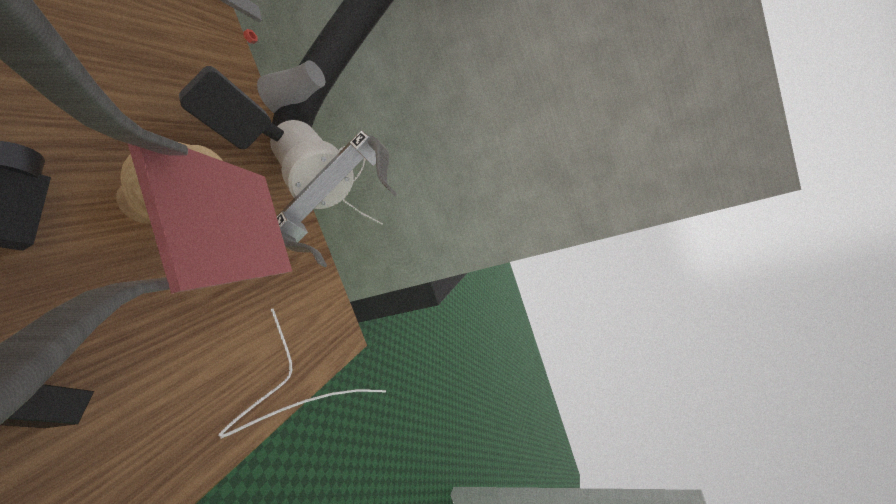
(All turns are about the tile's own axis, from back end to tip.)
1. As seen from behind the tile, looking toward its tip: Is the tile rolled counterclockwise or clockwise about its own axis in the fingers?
counterclockwise
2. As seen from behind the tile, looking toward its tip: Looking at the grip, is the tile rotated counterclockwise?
yes
